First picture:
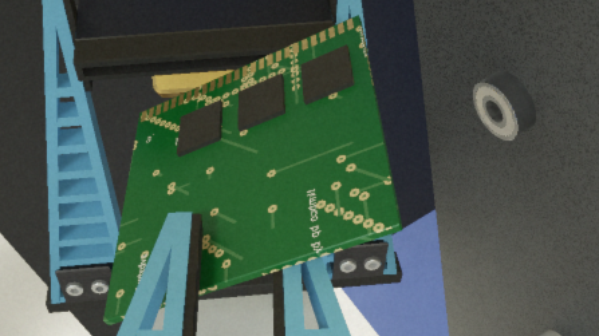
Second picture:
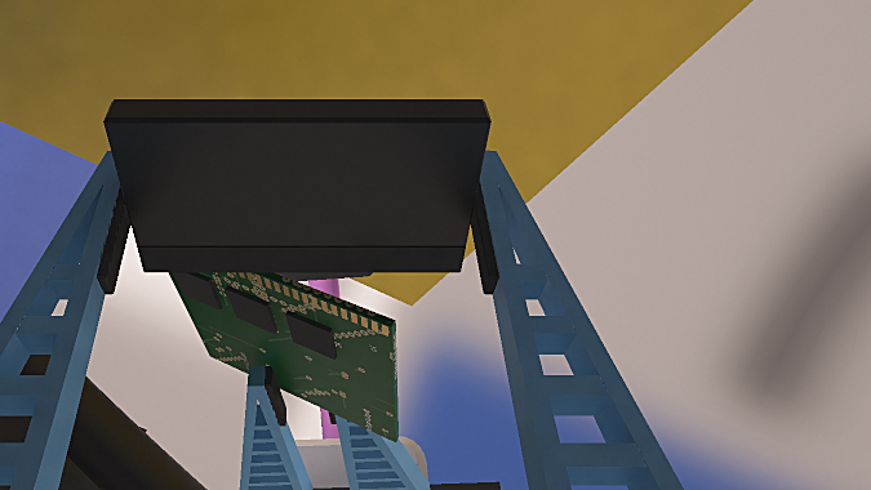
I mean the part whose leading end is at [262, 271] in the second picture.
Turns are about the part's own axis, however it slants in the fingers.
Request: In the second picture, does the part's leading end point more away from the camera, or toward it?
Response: Toward

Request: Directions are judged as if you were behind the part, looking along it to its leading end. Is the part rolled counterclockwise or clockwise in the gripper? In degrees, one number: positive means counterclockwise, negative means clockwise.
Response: +27

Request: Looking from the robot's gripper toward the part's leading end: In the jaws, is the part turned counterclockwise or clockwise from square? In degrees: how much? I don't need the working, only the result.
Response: 27° counterclockwise

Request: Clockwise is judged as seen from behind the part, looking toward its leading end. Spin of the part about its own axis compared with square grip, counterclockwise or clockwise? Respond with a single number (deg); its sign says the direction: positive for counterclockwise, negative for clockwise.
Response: +27
